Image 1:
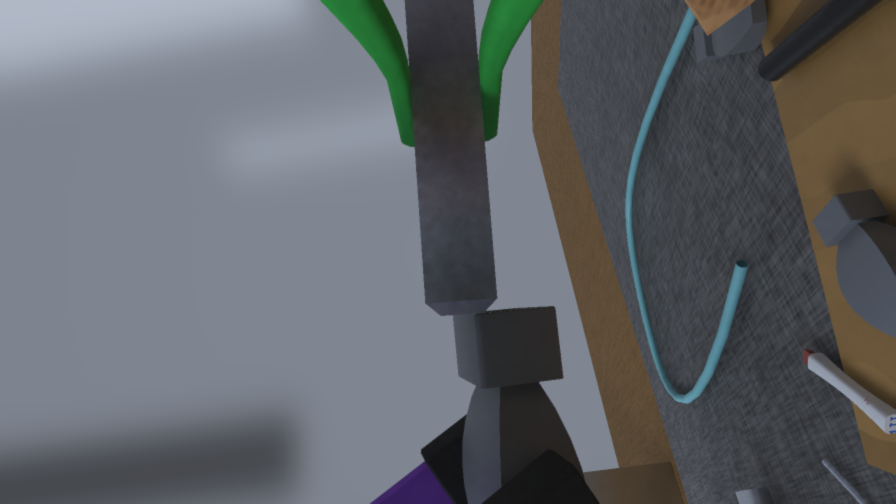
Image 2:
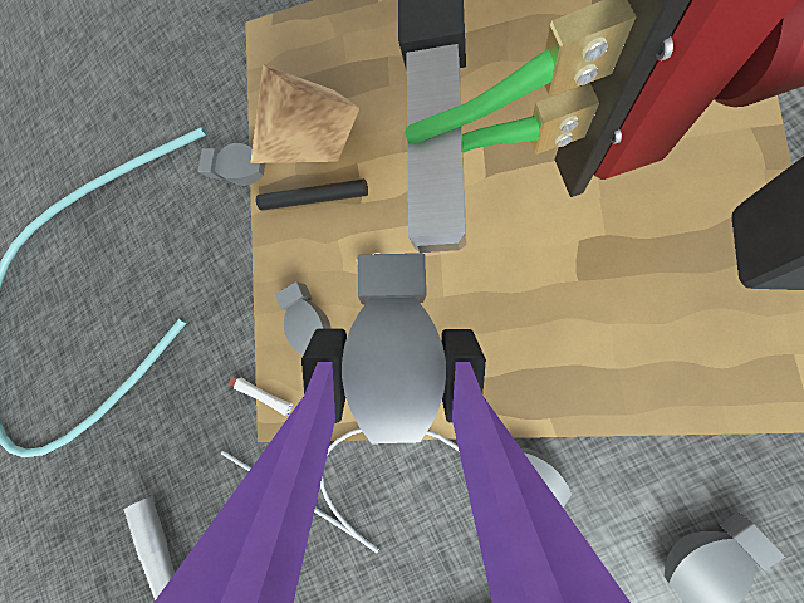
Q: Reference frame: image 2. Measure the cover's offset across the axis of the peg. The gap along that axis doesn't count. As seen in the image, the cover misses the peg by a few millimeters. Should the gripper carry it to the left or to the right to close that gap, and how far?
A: To the right, 13.7 mm
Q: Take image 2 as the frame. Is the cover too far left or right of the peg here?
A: left
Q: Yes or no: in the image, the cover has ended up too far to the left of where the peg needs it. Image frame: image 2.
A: Yes
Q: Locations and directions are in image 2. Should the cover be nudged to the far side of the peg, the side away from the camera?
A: No
